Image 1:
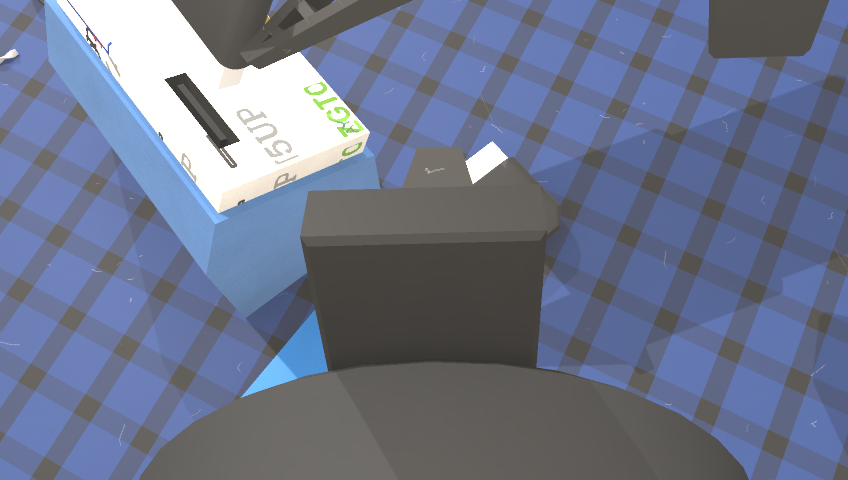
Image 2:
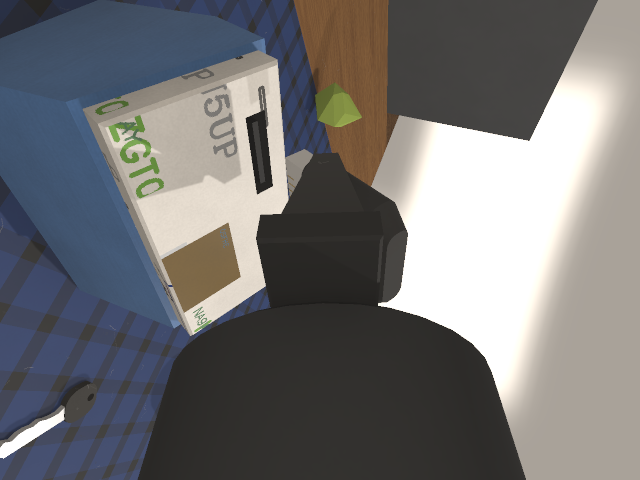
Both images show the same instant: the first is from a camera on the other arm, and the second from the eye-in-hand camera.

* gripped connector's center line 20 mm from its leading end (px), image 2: (337, 224)
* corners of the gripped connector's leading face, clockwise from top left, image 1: (160, 13), (182, 9), (239, 84), (217, 90)
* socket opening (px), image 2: (260, 155)
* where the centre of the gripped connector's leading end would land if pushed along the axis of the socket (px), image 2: (261, 167)
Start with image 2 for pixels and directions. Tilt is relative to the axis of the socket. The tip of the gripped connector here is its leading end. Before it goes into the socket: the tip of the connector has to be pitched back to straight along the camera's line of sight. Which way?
Toward the lens
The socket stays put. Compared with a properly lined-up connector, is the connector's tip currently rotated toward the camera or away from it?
The tip is rotated 6° away from the camera.
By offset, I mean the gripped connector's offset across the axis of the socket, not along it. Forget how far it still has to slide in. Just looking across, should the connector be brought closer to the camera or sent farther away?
closer
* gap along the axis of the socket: 20.2 mm
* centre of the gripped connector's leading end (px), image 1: (199, 49)
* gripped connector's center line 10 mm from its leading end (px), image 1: (206, 23)
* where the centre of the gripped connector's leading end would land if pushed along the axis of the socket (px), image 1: (193, 98)
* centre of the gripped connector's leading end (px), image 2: (298, 194)
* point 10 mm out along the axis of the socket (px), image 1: (204, 86)
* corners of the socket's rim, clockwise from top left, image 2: (245, 117), (264, 109), (273, 186), (256, 194)
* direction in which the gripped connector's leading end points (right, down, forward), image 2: [-0.61, -0.52, 0.60]
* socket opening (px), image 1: (201, 109)
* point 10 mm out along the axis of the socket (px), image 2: (278, 167)
